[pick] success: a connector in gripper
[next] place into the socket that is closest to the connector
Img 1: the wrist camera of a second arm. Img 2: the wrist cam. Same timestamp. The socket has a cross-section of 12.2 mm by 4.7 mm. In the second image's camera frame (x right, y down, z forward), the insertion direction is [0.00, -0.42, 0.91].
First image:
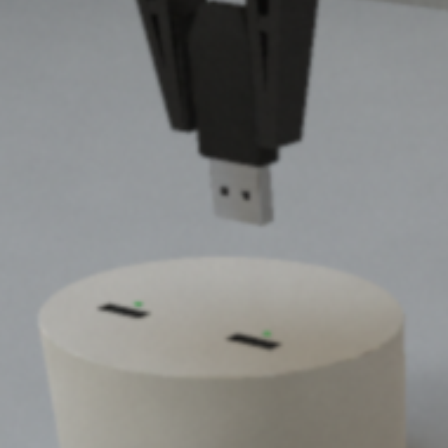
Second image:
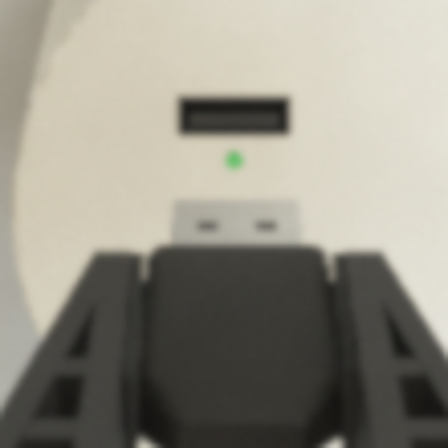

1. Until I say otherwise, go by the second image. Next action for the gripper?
It's lined up and straight, so guide it straight in.
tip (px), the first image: (244, 219)
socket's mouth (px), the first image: (253, 341)
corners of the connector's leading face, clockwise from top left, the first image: (213, 216), (226, 212), (274, 221), (262, 226)
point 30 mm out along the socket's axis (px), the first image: (242, 201)
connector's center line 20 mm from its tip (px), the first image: (236, 117)
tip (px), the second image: (236, 221)
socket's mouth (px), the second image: (234, 115)
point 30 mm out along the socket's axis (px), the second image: (236, 238)
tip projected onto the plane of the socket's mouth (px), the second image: (234, 115)
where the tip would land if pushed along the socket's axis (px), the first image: (253, 341)
